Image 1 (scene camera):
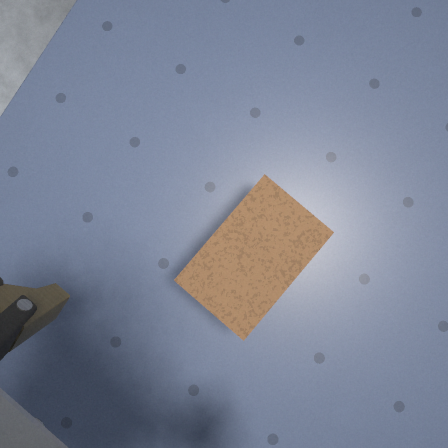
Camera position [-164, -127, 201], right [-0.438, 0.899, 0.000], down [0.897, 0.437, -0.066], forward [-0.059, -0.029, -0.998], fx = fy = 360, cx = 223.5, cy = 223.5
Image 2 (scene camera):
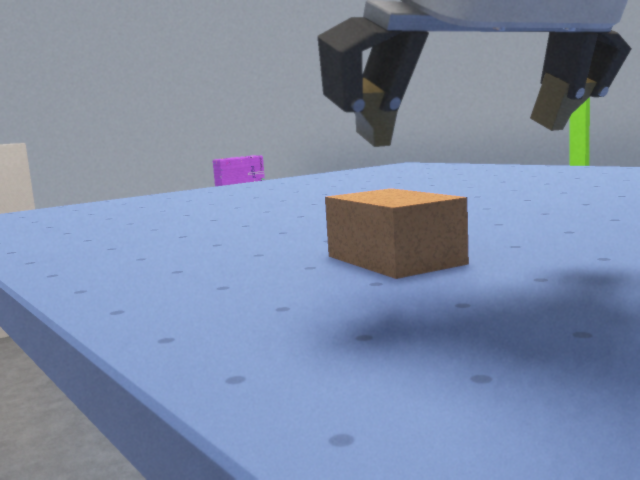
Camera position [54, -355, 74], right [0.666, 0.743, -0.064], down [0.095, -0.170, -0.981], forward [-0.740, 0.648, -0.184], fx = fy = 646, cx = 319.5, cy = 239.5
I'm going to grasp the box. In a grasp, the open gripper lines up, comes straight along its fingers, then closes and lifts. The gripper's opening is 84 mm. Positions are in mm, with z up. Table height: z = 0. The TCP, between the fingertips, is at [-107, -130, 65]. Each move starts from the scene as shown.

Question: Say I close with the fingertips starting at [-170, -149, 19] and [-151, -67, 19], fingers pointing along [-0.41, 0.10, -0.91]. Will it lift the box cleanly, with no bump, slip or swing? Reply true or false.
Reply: true

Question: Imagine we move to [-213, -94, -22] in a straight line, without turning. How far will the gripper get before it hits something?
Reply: About 103 mm

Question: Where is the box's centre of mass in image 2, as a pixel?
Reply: [393, 228]

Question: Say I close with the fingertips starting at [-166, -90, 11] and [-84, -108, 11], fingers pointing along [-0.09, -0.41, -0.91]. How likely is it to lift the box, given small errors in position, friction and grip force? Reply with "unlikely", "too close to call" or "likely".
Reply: unlikely

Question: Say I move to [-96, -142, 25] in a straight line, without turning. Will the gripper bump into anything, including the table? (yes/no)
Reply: no

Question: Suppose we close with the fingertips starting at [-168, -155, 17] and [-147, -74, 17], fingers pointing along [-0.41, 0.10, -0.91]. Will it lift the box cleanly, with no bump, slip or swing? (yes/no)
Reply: yes

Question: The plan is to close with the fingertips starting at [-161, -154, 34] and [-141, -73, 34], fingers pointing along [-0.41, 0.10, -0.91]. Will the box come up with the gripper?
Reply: Yes

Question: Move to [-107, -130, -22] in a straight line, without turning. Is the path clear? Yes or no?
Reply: No

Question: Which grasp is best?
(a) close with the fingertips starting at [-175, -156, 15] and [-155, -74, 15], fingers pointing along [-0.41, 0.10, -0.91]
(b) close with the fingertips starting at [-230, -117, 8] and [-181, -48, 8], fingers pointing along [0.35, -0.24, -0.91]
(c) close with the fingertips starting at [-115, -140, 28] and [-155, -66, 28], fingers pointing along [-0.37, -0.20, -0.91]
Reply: (a)

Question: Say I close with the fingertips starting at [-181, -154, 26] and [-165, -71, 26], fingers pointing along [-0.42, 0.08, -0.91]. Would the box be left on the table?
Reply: No

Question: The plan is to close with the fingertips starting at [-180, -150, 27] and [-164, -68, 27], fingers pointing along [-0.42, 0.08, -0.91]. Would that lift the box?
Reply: Yes.

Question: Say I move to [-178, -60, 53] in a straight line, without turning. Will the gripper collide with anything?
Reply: No.
